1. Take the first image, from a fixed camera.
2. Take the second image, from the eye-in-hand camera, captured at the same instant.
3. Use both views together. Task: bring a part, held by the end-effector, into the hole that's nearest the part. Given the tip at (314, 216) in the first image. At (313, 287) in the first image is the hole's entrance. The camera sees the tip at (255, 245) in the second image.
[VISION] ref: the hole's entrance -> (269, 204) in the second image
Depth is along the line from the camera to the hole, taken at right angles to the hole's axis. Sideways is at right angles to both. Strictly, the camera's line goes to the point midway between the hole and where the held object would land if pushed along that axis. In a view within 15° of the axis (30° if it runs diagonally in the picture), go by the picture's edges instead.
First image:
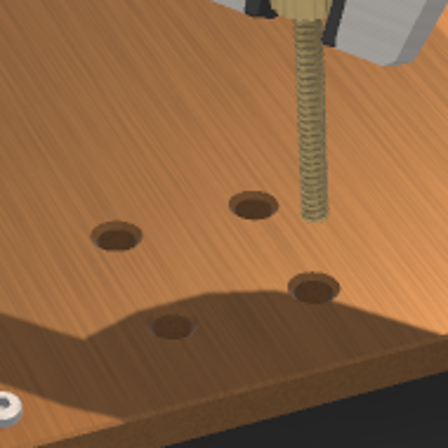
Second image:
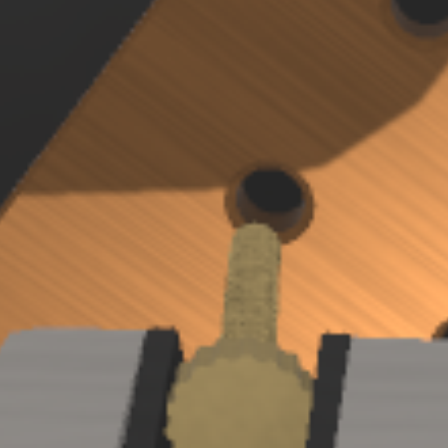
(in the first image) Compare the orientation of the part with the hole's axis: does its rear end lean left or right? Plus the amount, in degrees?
Left, 3°
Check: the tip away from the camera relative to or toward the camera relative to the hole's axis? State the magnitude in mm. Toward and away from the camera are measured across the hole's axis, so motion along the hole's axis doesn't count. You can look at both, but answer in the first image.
Toward, 0.4 mm
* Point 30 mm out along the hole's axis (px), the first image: (323, 41)
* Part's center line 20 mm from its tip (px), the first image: (309, 44)
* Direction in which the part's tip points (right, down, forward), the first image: [-0.01, 0.73, 0.68]
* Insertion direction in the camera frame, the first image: [-0.08, 0.71, 0.70]
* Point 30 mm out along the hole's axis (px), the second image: (218, 380)
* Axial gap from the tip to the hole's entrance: 9.6 mm
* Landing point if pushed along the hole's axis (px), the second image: (269, 198)
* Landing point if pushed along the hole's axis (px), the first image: (312, 289)
